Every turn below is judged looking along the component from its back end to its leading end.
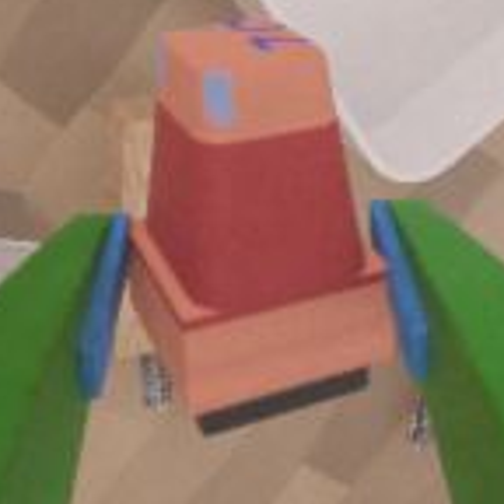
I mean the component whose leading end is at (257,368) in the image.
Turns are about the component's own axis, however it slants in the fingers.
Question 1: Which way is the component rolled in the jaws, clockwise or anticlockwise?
anticlockwise
